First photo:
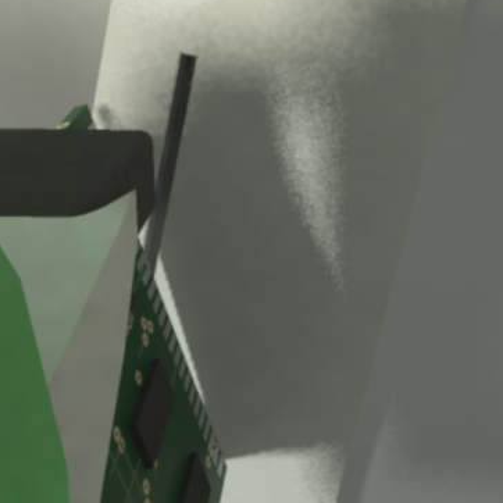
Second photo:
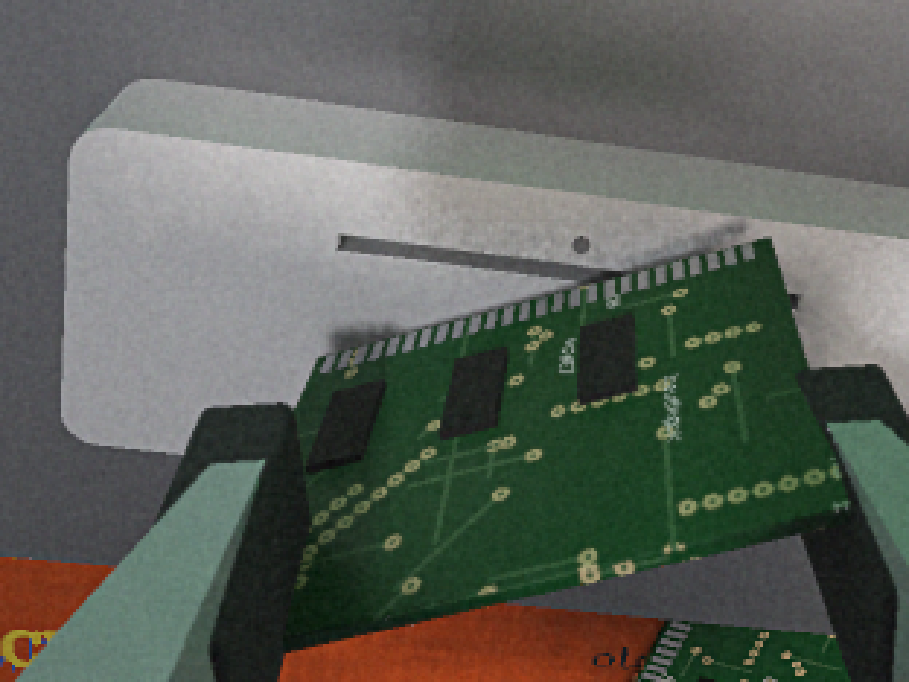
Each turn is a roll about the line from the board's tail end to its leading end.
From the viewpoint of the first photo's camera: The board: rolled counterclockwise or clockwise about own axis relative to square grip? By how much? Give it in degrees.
15.9° counterclockwise
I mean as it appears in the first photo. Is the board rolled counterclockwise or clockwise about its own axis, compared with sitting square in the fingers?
counterclockwise
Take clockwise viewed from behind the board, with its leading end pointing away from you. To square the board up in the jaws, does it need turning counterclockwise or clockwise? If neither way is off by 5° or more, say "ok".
clockwise
